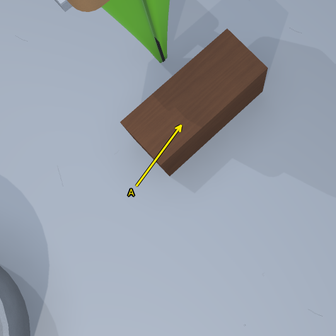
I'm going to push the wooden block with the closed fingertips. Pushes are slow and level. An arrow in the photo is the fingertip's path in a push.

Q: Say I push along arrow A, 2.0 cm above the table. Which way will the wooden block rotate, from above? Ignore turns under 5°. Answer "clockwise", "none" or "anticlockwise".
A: none
